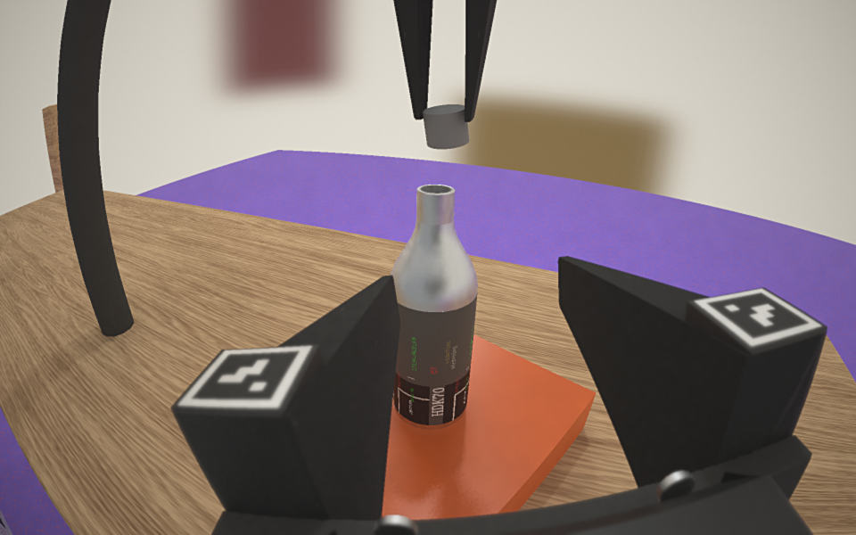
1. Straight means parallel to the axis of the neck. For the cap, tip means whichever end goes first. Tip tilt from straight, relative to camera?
9° away from the camera.

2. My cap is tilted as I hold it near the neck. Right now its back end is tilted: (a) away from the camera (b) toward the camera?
b

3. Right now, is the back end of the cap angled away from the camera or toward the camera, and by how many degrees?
Toward the camera, 9 degrees

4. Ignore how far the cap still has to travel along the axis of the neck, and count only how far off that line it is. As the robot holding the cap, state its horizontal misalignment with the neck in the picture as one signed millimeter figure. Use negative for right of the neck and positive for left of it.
-5.5 mm

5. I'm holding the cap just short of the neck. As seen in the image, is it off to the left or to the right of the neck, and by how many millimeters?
To the right, 5.5 mm

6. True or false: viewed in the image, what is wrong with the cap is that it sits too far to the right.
True

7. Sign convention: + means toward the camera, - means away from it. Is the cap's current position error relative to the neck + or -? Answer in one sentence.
The error is -.

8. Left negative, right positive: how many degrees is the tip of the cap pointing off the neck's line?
8°
